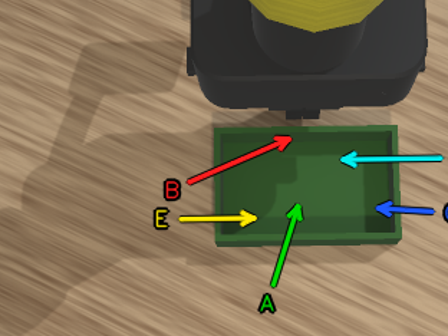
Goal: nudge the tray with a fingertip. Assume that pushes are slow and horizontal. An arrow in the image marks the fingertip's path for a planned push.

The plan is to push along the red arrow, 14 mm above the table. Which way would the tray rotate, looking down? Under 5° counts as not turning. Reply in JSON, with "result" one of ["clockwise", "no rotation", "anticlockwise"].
{"result": "clockwise"}
